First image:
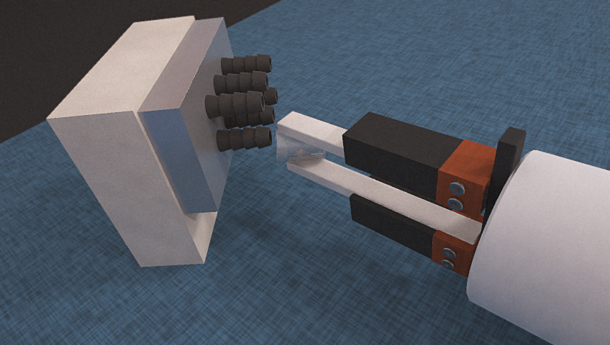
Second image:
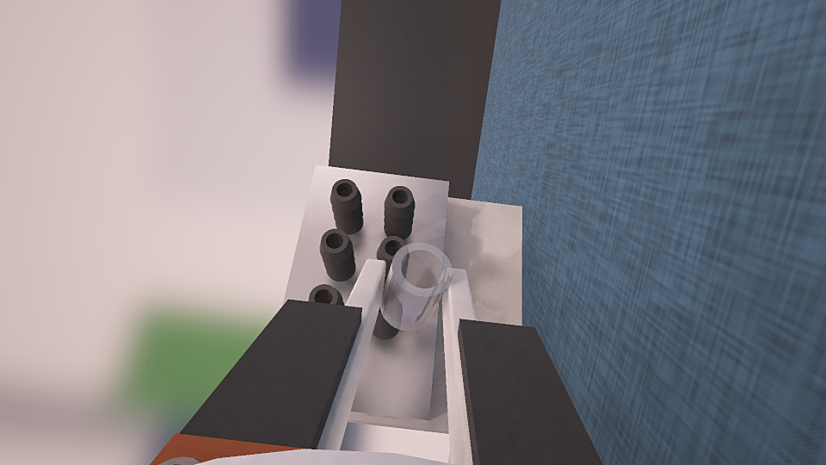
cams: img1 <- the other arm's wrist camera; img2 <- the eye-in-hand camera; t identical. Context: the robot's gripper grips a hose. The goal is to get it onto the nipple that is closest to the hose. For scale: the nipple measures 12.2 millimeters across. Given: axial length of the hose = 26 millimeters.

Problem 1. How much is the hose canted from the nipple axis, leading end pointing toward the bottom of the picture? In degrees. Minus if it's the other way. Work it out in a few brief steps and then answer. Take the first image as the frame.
Leading end at (276, 146)
10 mm back along its center line: (294, 144)
If it were straight, that would be at (294, 144)
The difference has a component of 0.1 px toward the top of the picture
At about 1.86 px/mm, that's 0.1 / 1.86 = 0.1 mm
Its rear end leans asin(0.1 / 10) = 1° that way, so its leading end points toward the bottom of the picture
Final answer: +1
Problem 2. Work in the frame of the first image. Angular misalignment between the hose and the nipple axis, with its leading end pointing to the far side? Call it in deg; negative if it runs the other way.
-12
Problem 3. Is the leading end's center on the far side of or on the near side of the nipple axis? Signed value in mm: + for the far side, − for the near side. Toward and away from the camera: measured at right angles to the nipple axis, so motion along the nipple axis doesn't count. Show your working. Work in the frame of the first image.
The first image: leading end at (276, 146), nipple at (270, 136)
The second image: leading end at (406, 305), nipple at (385, 305)
Let g be the gap along the axis, d the offset away from the first image's camera, and s the offset downward in the first image
s ≈ 5.5 mm
In the first image it looks 2.6 mm out along the axis: 0.98 g + 0.18 d = 2.6
In the second image it looks 6.9 mm across the axis (right is positive): 0.67 d + 0.74 s = 6.9
Solving: g = 1.9 mm, d = 4.2 mm
Final answer: +4.2
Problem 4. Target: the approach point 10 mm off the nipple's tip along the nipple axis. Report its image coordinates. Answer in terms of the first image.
(289, 134)
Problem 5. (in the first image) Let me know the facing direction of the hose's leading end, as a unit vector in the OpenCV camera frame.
[-0.99, 0.10, -0.10]
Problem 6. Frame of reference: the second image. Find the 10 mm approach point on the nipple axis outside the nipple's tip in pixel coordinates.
(385, 296)
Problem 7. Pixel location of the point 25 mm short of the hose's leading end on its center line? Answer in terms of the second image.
(422, 269)
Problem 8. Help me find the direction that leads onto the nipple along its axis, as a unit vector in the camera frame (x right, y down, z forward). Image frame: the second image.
[-0.06, 0.42, 0.91]
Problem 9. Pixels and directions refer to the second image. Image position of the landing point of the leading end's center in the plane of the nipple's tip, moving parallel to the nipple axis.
(405, 307)
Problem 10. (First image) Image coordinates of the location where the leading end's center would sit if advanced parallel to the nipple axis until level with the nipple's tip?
(272, 146)
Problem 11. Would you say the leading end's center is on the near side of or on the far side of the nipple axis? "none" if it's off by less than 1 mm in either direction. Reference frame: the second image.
none
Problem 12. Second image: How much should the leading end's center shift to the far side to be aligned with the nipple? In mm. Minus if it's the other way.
+0.1
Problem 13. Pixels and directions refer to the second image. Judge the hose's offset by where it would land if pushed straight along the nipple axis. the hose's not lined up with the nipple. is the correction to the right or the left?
to the left
